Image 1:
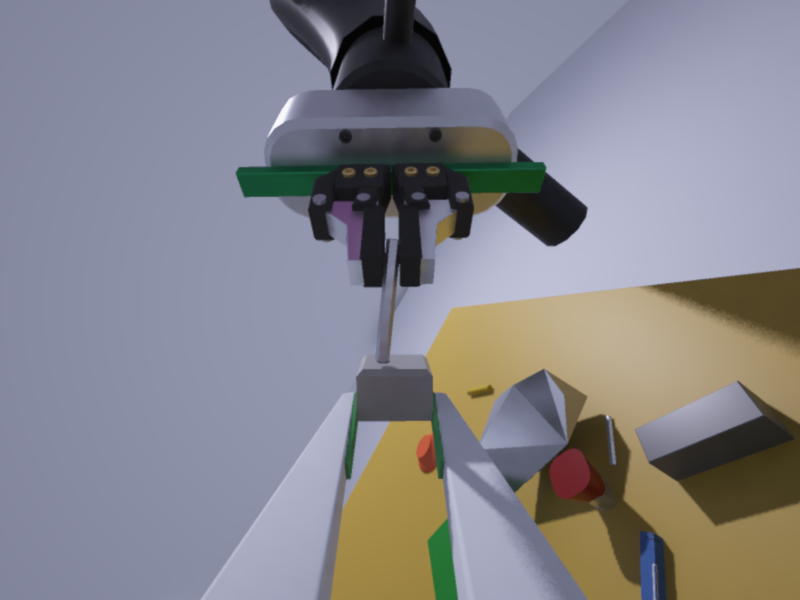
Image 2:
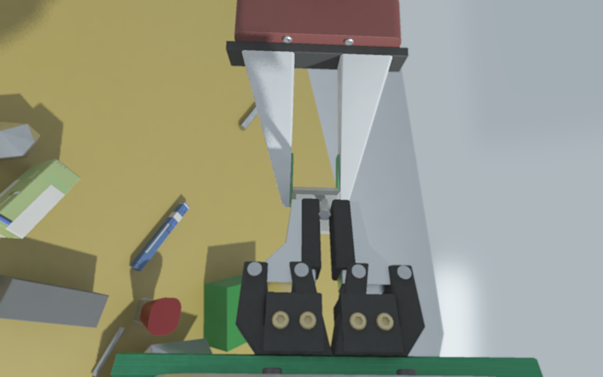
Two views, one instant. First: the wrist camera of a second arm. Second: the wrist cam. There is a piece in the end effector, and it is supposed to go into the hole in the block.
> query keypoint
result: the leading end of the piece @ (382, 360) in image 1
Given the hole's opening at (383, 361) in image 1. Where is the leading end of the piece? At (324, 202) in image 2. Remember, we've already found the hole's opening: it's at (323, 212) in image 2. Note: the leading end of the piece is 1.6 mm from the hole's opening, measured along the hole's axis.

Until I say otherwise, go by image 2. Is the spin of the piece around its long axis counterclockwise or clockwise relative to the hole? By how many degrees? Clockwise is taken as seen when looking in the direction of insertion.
clockwise, 0.5 degrees
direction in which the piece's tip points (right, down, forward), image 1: [-0.10, 0.98, 0.15]
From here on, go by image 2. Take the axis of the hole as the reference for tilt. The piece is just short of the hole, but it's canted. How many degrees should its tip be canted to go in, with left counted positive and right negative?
+5.5°
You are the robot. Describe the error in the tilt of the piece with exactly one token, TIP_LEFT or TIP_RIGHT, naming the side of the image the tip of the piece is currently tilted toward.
TIP_RIGHT
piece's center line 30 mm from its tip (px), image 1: (391, 266)
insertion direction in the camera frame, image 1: [0.00, 0.99, 0.10]
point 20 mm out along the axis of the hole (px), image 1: (383, 301)
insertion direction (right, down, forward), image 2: [-0.02, -0.13, 0.99]
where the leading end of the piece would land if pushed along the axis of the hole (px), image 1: (382, 365)
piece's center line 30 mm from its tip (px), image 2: (324, 211)
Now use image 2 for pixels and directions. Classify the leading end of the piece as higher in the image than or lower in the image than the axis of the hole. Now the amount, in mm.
higher, 4.9 mm
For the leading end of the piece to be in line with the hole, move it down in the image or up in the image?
down
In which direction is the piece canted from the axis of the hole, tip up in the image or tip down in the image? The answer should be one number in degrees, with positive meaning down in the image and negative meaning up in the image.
3.2
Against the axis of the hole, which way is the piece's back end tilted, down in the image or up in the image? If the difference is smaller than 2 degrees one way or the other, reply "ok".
up
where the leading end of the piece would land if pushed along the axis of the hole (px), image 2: (324, 202)
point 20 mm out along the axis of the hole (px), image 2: (327, 221)
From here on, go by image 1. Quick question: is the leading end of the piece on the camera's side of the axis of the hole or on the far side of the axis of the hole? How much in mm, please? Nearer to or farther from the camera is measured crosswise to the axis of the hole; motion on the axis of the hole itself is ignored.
camera's side, 4.8 mm
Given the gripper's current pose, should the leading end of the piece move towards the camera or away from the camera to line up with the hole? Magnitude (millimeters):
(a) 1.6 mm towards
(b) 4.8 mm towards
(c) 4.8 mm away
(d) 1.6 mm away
c
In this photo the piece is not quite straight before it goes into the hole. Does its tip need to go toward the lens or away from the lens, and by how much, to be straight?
Toward the lens, 3.2°
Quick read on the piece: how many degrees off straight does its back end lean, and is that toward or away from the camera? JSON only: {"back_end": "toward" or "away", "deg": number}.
{"back_end": "toward", "deg": 3.2}
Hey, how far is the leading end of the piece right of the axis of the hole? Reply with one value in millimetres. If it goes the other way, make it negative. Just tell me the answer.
-0.5
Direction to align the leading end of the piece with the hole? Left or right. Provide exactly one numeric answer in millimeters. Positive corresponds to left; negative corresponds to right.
-0.5
